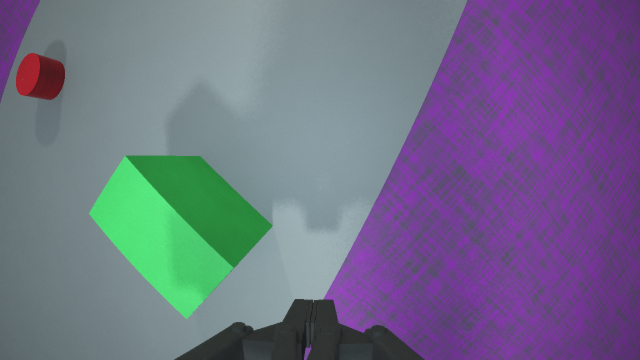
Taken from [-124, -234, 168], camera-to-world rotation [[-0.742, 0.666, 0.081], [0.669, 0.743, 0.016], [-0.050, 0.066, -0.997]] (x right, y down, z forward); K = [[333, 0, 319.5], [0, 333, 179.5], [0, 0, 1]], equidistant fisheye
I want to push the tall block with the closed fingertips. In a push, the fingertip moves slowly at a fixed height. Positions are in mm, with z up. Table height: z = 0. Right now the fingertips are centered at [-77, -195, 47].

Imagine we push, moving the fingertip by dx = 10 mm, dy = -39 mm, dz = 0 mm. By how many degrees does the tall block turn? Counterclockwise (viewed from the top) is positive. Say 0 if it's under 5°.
0

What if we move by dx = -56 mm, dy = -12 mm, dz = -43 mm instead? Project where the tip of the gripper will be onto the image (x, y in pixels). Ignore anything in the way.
[387, 185]

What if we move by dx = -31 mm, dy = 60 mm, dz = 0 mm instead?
[459, 353]
